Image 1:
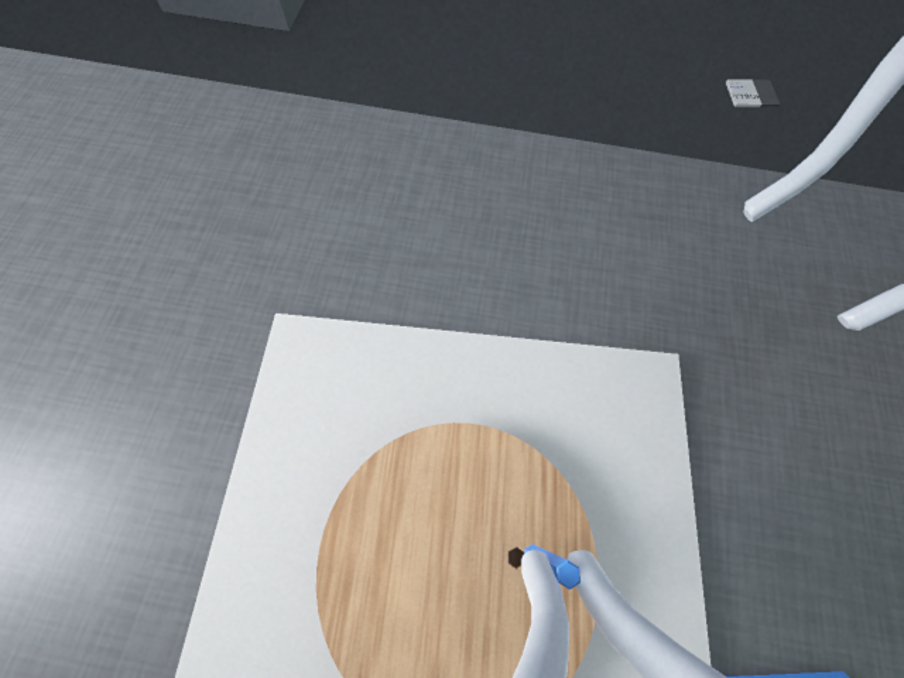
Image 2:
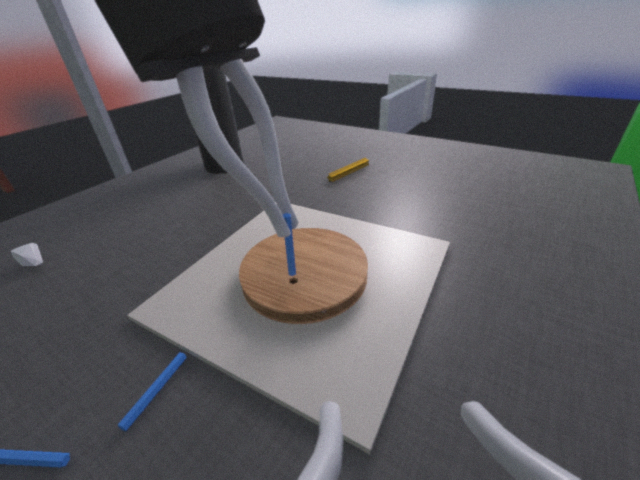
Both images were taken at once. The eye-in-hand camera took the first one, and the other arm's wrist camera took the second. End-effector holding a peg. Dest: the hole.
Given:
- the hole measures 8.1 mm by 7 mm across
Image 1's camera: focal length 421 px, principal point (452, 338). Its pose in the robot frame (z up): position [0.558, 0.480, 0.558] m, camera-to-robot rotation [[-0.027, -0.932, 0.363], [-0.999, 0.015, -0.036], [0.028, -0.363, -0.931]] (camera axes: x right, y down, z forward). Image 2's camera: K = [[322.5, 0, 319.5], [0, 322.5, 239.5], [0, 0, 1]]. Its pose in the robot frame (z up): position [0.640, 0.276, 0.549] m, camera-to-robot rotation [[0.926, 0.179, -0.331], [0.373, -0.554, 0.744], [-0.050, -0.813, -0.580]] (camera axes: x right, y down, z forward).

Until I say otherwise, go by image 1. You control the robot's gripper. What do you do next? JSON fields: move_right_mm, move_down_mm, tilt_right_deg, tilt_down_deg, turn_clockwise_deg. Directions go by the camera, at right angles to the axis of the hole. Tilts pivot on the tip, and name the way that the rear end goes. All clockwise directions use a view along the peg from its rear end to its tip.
{"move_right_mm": -4.0, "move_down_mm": 2.7, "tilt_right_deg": 2, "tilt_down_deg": 0, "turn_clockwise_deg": 6}
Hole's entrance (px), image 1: (517, 558)
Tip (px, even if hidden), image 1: (532, 553)
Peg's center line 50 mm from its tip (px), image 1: (565, 572)
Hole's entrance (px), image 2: (293, 280)
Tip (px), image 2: (292, 273)
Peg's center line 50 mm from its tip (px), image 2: (286, 220)
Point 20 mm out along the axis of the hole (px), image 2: (290, 262)
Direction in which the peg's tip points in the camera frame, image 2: [0.03, 0.83, 0.56]
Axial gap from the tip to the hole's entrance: 11.8 mm
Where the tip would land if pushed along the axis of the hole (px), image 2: (293, 284)
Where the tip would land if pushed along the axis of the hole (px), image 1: (526, 550)
